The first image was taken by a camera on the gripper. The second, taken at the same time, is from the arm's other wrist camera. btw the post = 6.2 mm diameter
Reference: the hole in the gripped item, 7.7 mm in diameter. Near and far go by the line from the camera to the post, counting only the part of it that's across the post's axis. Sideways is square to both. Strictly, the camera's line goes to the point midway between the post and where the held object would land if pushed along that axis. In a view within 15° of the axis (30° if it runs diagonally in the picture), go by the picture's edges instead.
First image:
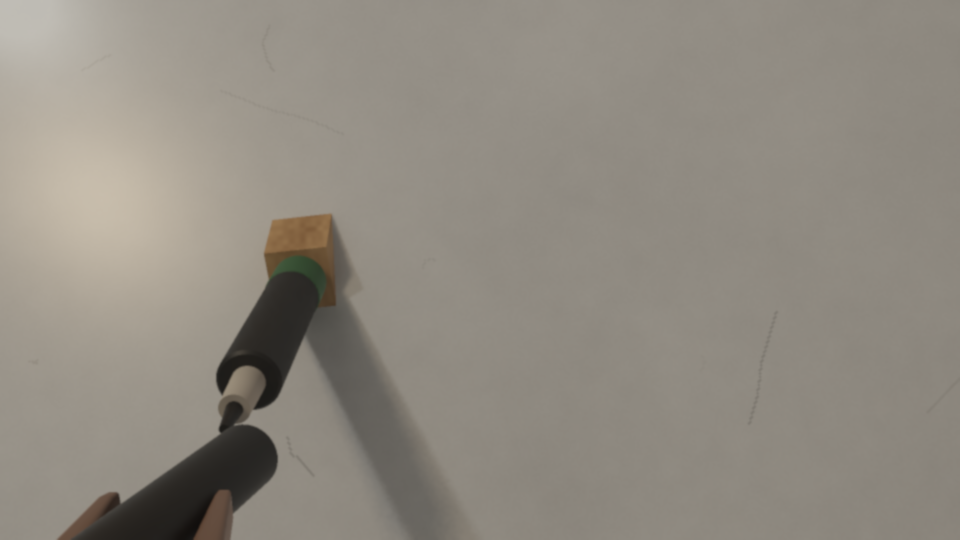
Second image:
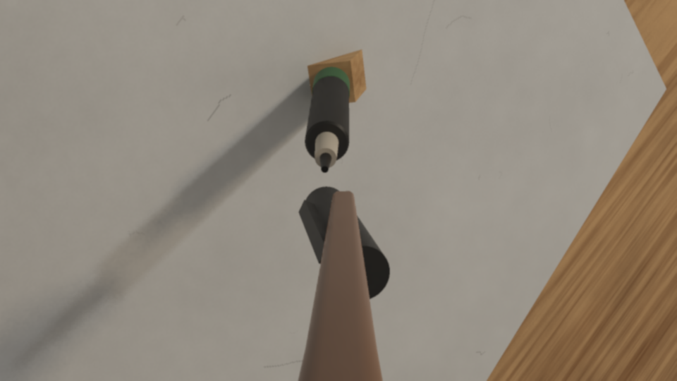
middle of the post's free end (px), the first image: (224, 429)
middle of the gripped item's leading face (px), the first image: (246, 456)
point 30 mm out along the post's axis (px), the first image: (170, 535)
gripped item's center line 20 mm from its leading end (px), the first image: (186, 504)
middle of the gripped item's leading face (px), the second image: (325, 207)
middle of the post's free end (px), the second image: (324, 169)
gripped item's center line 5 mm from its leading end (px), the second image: (328, 213)
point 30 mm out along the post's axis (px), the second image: (320, 226)
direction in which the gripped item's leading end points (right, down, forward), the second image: [-0.17, -0.24, 0.96]
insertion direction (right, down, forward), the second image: [0.01, -0.42, 0.91]
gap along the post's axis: 9.3 mm
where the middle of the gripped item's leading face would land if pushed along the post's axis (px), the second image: (326, 190)
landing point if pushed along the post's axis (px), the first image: (259, 427)
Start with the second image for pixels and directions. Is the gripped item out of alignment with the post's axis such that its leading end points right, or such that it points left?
left
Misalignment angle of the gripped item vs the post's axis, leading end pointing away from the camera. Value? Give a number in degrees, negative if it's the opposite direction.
+11
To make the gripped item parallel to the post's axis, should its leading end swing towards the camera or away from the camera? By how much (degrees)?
towards, 11°
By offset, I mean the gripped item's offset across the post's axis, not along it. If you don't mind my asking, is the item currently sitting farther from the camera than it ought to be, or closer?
farther
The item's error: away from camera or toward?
Away from the camera.
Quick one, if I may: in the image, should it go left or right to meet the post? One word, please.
left
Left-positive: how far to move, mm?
0.8 mm
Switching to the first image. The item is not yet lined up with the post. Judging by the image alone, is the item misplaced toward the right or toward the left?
Toward the right
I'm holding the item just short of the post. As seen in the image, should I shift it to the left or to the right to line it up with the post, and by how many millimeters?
To the left, 5.0 mm
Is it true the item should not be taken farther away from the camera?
No
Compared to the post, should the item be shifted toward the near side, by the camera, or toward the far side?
Toward the far side, 2.9 mm.
